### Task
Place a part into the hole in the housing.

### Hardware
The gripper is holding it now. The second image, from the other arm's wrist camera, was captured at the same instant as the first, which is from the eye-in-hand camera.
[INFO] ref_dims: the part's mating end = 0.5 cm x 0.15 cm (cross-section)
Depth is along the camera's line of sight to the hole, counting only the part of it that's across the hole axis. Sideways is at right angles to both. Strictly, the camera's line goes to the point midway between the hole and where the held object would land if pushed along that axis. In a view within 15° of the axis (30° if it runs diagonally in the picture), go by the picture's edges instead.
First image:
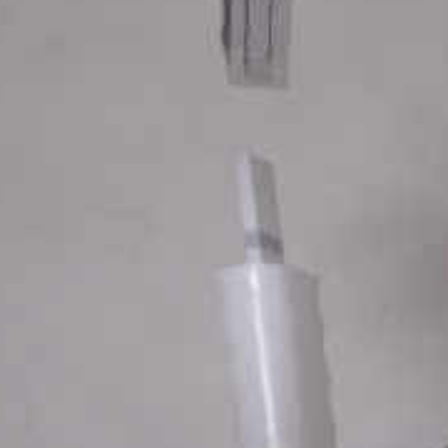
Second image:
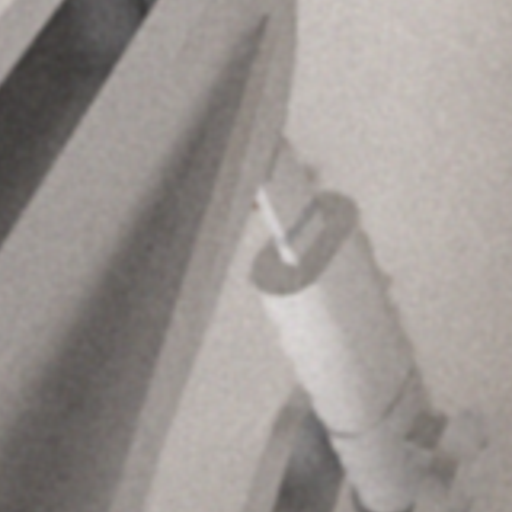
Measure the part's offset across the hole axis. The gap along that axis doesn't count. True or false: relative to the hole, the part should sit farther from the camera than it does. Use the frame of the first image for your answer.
False
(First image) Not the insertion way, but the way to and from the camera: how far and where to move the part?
4.7 mm closer to the camera
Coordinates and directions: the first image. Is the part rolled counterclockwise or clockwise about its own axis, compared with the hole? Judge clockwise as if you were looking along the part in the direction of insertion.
Counterclockwise
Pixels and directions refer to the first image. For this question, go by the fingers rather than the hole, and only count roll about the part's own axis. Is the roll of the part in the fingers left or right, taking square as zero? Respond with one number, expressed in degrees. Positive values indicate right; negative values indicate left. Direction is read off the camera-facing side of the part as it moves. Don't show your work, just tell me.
-7
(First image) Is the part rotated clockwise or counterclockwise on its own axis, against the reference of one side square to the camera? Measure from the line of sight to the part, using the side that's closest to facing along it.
Counterclockwise
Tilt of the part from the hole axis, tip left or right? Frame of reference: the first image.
Left
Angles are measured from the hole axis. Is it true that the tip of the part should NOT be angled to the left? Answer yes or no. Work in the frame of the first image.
yes
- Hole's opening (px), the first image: (257, 71)
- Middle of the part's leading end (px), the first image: (254, 159)
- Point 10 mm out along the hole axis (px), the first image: (254, 171)
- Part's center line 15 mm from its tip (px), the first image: (271, 305)
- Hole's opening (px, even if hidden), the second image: (247, 143)
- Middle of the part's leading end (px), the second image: (267, 157)
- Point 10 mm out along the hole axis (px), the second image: (266, 220)
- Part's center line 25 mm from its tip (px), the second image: (341, 322)
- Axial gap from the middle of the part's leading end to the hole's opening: 0.0073 m
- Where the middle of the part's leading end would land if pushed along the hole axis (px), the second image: (254, 100)
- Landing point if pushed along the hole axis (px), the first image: (256, 89)
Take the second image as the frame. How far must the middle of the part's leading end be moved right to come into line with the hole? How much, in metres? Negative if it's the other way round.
-0.0014
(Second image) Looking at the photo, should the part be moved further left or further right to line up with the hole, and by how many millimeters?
Further left, 1.4 mm
